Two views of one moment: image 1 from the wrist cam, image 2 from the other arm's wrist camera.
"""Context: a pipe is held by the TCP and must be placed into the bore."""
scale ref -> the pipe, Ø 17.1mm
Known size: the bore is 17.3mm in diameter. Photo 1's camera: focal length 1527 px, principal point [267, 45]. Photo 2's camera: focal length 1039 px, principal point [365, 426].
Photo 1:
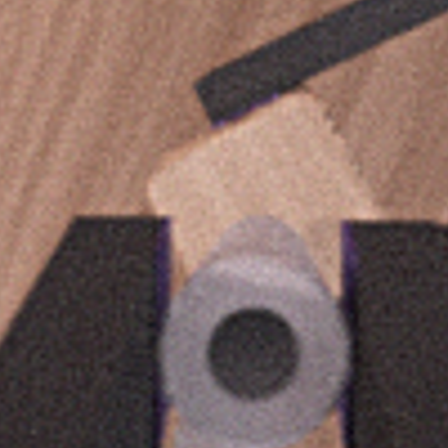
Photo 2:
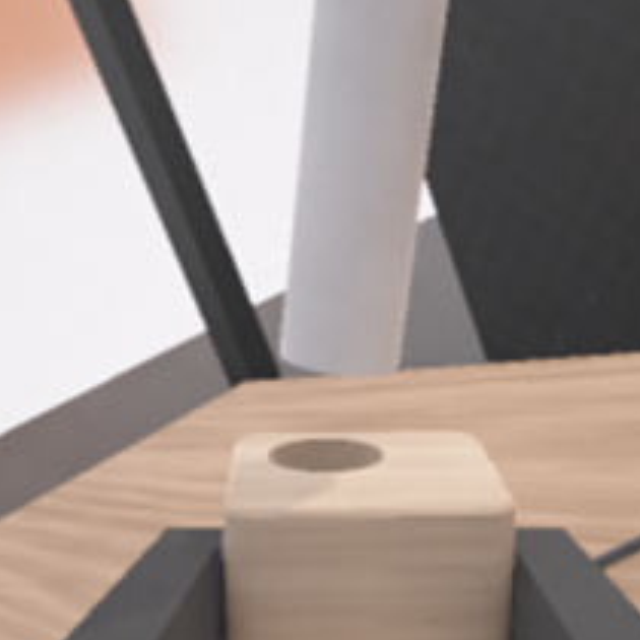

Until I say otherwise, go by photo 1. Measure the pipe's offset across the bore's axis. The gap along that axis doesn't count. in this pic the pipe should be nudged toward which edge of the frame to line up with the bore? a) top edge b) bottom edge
b
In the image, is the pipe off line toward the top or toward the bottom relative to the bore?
Toward the top
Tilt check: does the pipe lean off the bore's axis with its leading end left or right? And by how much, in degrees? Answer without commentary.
0°
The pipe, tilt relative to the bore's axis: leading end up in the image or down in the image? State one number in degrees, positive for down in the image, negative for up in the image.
7
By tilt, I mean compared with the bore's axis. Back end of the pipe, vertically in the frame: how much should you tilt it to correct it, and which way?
7°, down
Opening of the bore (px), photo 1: [260, 259]
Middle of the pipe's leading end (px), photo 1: [260, 262]
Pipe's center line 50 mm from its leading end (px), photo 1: [258, 282]
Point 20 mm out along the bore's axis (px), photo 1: [260, 279]
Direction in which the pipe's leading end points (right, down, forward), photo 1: [0.00, 0.08, 1.00]
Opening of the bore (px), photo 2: [326, 454]
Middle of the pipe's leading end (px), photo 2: [339, 358]
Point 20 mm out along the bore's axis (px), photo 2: [326, 320]
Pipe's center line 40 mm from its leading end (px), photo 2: [373, 65]
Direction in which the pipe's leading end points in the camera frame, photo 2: [-0.12, 0.94, 0.31]
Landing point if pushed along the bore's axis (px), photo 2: [338, 456]
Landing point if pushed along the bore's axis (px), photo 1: [260, 248]
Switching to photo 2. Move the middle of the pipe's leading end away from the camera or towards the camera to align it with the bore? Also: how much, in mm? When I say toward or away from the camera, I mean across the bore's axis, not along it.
Away, 0.9 mm
